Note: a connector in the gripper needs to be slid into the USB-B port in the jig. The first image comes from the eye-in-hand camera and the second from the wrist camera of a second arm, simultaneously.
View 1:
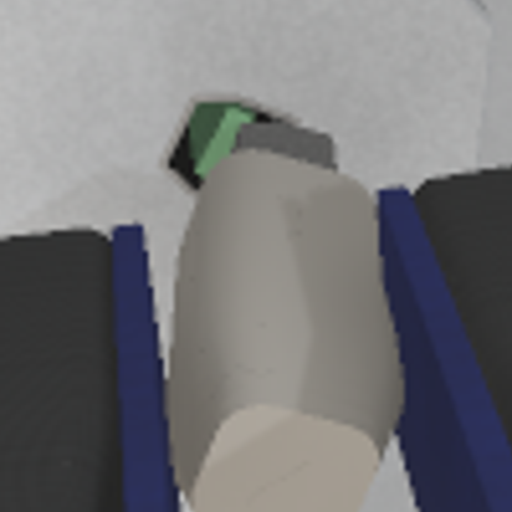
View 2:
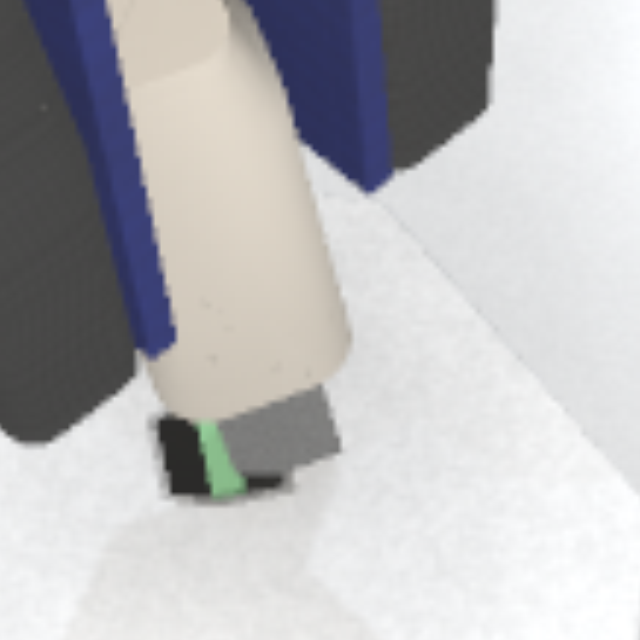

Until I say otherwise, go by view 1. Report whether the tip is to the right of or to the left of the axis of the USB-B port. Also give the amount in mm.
3.5 mm right
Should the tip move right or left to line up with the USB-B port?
Left
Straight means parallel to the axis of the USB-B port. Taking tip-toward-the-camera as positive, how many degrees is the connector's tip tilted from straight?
-4 degrees
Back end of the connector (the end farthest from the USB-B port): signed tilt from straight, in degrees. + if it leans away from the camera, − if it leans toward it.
-4°
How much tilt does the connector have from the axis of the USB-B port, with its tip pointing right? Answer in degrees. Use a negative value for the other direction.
4
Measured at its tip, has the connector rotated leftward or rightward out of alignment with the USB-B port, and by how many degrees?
Rightward, 4°
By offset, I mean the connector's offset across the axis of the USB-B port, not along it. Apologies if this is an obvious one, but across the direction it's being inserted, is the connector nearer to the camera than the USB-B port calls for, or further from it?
further
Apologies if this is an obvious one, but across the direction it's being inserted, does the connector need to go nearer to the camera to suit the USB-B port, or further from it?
nearer
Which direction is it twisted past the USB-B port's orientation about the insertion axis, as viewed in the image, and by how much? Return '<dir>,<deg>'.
counterclockwise,7
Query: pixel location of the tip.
x=272, y=166
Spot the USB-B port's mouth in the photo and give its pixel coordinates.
x=225, y=149
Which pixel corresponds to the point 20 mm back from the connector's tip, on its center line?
x=278, y=290
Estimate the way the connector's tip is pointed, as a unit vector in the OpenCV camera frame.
[0.10, -0.31, 0.95]
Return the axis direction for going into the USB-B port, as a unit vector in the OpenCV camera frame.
[0.02, -0.35, 0.94]
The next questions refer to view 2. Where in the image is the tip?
x=274, y=426
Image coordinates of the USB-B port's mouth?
x=218, y=446
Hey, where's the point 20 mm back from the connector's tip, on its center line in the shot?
x=215, y=255
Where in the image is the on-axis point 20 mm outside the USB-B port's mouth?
x=185, y=272
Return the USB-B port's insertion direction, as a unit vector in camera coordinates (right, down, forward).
[0.03, 0.46, 0.89]
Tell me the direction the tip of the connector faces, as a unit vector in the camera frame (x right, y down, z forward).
[0.13, 0.45, 0.89]
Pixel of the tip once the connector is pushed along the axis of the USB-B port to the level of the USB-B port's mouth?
x=275, y=430
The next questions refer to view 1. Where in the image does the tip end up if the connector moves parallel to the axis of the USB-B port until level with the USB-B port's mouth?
x=272, y=163
